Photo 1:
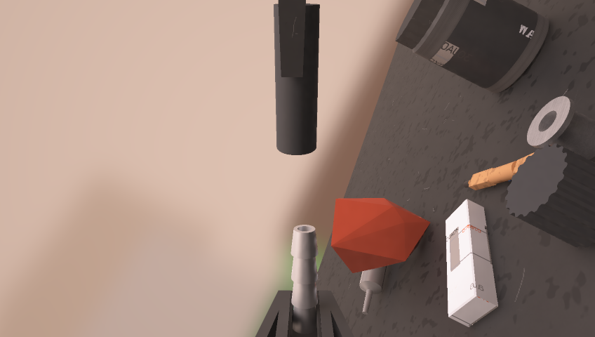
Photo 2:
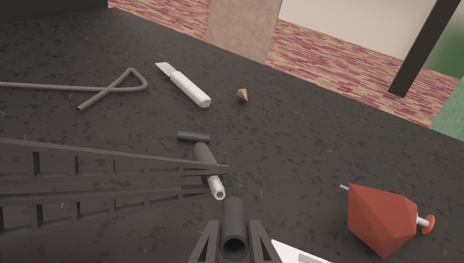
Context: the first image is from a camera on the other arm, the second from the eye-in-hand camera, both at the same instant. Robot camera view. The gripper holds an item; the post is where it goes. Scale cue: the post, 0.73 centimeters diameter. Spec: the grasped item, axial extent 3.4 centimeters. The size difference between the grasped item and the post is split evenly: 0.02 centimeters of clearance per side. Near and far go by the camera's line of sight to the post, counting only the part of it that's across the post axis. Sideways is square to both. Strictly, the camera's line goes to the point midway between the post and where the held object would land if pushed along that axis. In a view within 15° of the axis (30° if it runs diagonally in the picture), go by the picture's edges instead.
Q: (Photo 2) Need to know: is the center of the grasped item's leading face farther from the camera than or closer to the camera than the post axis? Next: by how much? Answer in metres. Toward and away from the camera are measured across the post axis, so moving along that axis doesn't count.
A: 0.0005 m closer
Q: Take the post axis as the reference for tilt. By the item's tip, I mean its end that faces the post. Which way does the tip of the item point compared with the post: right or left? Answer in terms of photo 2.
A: Right
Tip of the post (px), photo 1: (304, 228)
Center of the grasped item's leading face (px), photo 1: (296, 148)
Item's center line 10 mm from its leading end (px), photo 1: (296, 110)
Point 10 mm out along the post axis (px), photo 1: (304, 192)
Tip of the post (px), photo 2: (219, 194)
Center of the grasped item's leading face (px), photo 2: (233, 207)
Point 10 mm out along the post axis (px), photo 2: (223, 202)
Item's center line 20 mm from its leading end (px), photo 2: (234, 228)
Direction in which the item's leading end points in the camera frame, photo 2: [0.00, -0.17, 0.99]
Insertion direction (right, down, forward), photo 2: [-0.20, -0.17, 0.97]
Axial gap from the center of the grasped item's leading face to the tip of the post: 0.0210 m
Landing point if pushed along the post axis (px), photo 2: (225, 191)
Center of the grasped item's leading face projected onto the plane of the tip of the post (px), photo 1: (297, 224)
